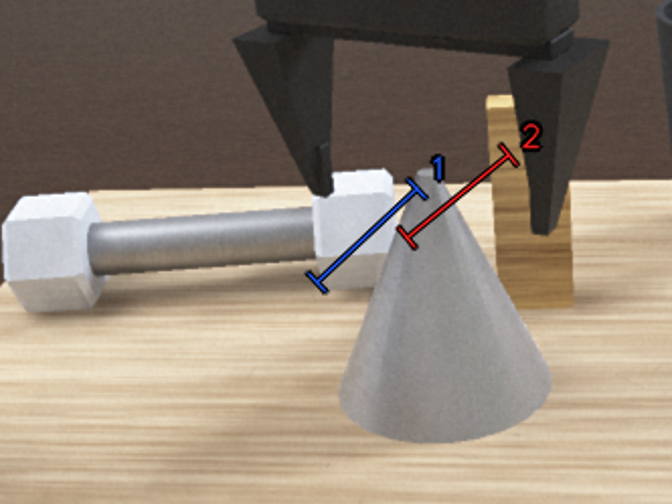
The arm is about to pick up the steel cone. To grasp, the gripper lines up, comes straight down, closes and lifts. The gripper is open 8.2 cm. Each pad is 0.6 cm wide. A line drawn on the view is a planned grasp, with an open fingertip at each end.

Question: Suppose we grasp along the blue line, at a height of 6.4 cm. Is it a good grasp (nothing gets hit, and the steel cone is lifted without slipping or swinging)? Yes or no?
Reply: No
